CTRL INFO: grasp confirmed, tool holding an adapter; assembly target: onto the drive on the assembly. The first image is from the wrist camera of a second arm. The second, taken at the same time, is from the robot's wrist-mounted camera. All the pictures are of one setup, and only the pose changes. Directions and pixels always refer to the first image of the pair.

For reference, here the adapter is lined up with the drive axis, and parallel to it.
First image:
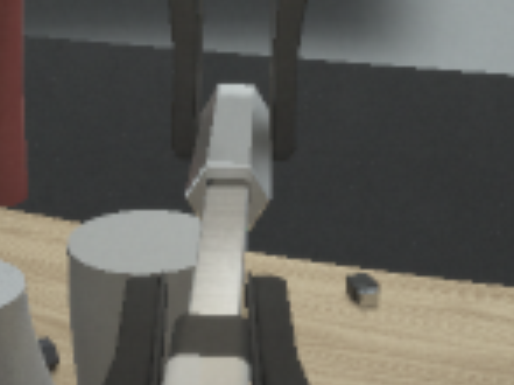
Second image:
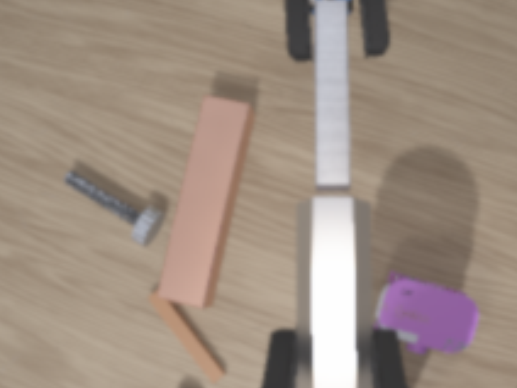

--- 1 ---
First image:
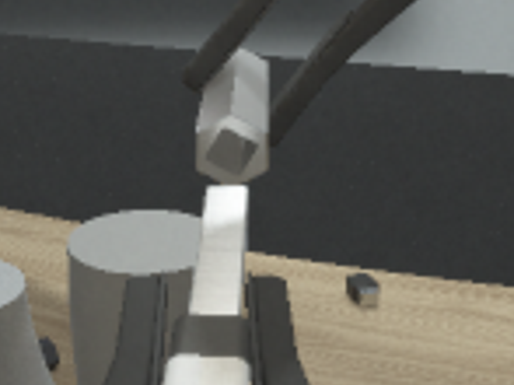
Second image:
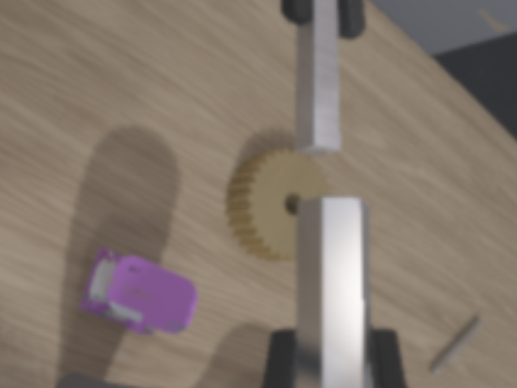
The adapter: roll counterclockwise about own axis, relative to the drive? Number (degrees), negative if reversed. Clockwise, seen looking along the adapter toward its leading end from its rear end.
+28

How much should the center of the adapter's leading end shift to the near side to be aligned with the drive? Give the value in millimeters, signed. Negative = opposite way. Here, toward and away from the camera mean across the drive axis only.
-4.5

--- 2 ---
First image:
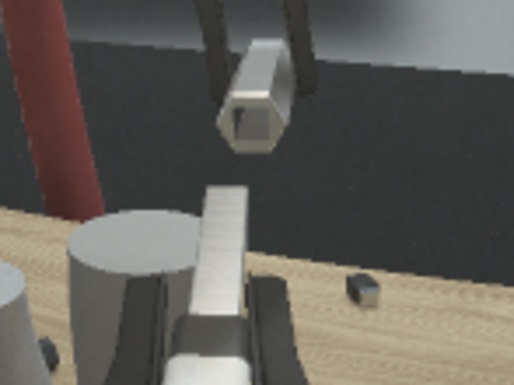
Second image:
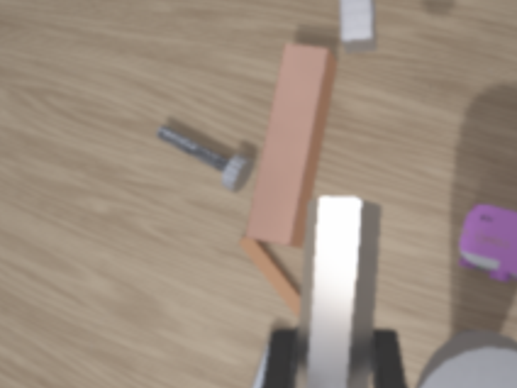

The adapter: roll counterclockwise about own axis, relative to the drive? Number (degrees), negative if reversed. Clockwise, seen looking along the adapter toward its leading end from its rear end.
-3

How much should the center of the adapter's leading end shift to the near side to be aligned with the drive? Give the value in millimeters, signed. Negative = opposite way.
-1.7

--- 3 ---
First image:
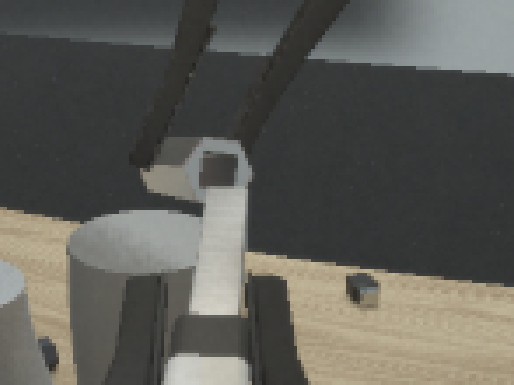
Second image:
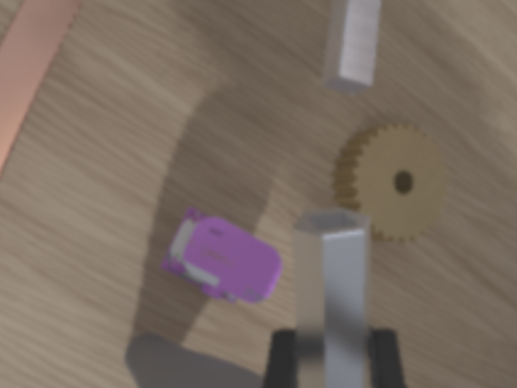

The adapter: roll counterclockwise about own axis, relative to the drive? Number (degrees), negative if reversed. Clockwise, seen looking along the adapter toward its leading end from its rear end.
+10

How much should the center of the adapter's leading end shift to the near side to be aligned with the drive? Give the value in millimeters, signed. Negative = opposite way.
+4.2

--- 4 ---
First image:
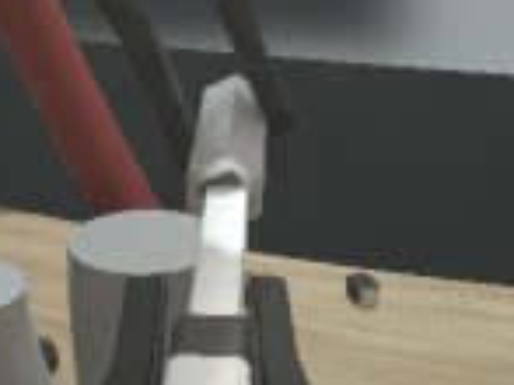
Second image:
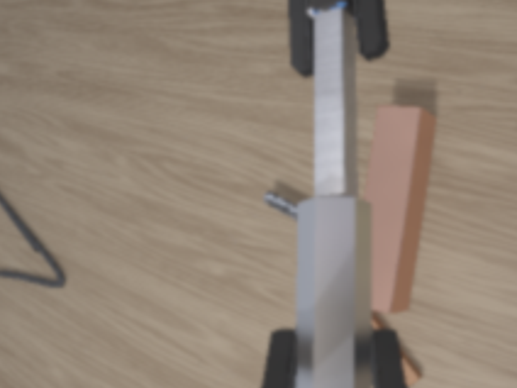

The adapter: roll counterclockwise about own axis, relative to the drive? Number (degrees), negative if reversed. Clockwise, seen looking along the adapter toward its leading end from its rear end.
-27

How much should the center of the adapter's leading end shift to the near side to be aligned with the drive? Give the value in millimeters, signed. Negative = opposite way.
-1.4
